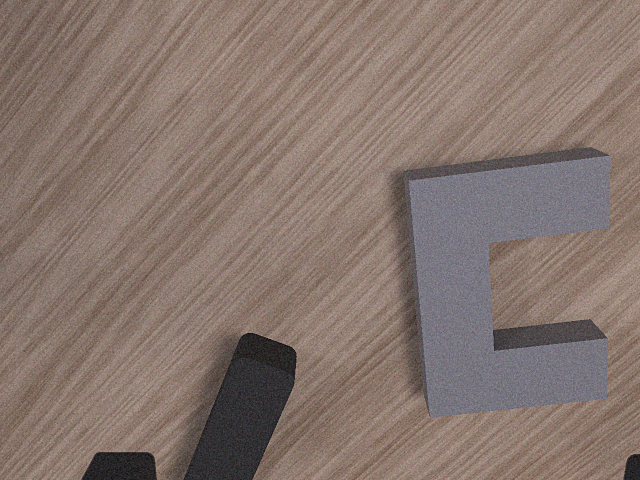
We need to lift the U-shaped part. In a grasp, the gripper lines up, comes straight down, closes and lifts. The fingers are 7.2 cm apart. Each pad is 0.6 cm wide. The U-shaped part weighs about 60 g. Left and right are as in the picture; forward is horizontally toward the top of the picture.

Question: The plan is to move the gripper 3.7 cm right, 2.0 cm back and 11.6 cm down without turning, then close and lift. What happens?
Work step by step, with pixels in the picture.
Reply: Open fingertips: (357, 294) and (570, 295)
Their height above the table: 2.1 cm
Way in: clear.
Between the pads: nothing. They close 0.5 cm short of it.
Answer: The fingers miss it, and close on air.

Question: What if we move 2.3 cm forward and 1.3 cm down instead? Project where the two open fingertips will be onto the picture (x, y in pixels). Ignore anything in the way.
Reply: (165, 303) and (608, 304)

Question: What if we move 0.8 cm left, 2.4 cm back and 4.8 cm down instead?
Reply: (181, 421) and (481, 422)

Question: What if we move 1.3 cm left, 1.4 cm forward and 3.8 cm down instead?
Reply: (135, 295) and (486, 296)

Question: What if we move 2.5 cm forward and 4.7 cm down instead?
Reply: (203, 230) and (540, 231)
